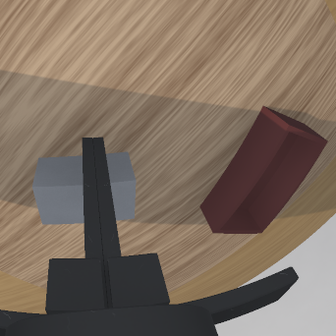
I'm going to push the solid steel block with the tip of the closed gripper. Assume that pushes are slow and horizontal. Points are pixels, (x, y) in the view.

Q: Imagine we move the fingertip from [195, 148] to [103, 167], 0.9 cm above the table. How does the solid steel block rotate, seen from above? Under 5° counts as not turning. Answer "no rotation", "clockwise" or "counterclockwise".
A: counterclockwise
